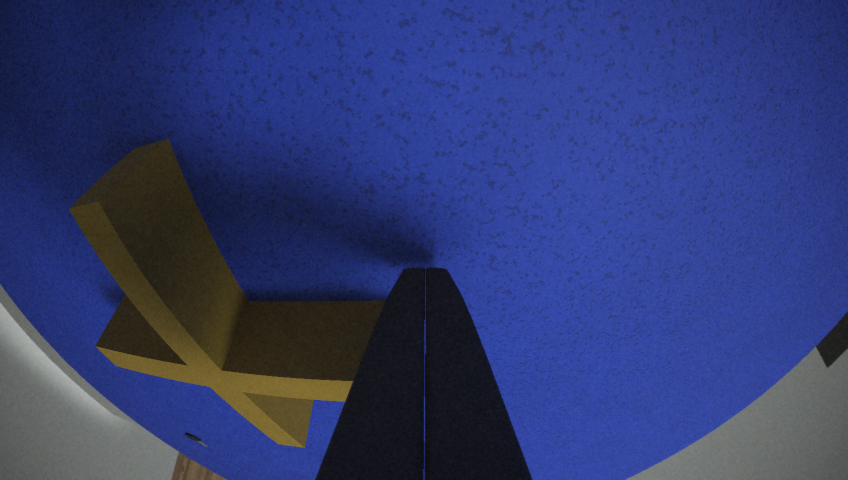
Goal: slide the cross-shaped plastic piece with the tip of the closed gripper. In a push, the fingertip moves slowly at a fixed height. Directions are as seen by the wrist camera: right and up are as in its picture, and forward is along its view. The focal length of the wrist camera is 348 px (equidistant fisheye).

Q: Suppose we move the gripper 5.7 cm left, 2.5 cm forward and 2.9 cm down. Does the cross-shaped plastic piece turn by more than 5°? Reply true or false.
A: true

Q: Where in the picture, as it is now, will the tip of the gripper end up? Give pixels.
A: (291, 333)

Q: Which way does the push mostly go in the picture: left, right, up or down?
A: left
